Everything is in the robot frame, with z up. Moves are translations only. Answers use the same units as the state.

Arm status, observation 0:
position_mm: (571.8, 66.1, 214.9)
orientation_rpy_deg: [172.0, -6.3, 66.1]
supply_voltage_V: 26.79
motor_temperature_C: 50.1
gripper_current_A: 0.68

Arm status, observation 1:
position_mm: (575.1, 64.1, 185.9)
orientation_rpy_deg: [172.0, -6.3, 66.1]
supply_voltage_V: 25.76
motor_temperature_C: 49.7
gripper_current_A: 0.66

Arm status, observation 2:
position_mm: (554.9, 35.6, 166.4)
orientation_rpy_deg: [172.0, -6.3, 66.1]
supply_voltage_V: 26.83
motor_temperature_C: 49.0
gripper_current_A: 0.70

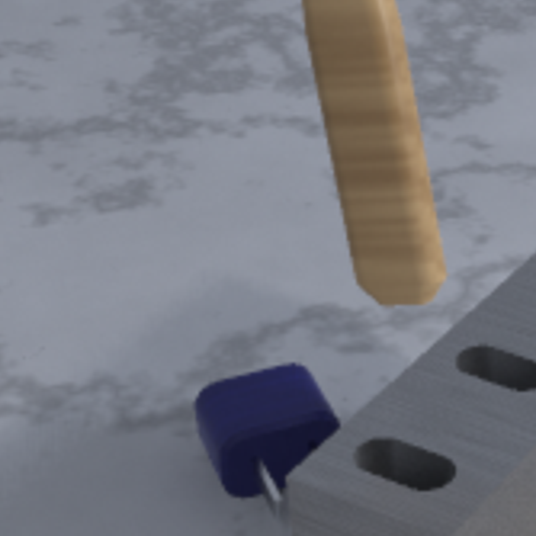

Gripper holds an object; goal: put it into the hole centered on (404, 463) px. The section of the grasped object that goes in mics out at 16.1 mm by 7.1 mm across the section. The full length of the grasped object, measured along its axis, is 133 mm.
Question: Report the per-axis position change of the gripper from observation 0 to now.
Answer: (-16.9, -30.5, -48.5)
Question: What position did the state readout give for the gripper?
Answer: (554.9, 35.6, 166.4)
